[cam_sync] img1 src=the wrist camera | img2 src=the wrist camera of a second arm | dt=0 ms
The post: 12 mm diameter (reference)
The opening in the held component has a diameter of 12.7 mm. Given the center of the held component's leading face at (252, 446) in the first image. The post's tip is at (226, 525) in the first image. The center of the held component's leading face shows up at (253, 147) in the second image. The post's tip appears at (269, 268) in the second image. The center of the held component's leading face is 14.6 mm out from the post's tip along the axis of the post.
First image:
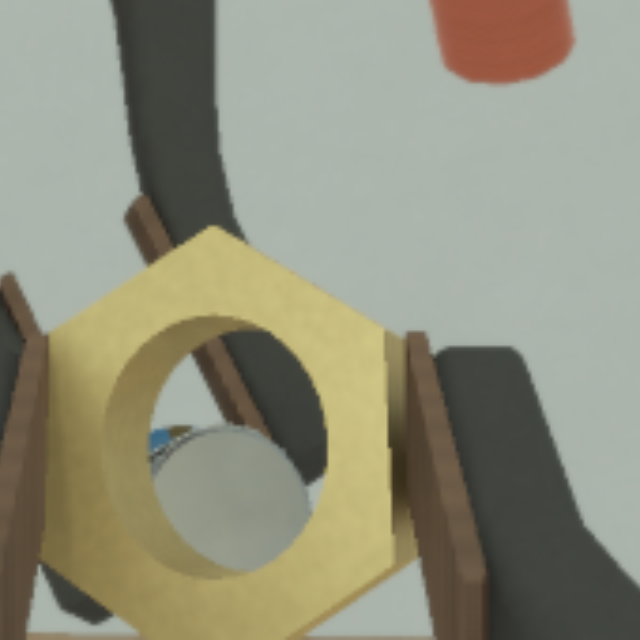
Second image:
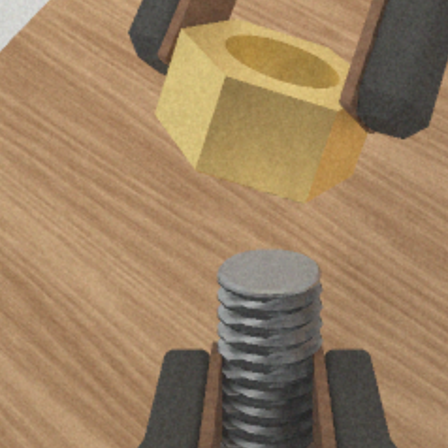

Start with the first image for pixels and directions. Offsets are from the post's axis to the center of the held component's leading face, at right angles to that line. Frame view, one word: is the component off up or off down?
up
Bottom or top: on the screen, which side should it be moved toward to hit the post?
bottom
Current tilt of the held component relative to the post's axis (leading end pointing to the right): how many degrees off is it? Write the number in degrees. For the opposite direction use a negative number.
+19.7
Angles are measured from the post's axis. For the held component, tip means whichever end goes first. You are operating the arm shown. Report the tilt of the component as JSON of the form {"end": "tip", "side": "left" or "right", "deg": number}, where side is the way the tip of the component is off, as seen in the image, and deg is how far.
{"end": "tip", "side": "right", "deg": 19.7}
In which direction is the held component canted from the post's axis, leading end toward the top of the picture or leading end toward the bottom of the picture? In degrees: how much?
up, 1.3 degrees
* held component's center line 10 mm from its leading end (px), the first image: (213, 443)
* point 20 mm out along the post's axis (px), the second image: (269, 89)
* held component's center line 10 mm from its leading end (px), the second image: (281, 62)
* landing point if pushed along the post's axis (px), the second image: (253, 281)
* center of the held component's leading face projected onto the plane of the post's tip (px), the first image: (223, 456)
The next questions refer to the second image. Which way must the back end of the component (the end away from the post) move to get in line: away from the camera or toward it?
Away from the camera
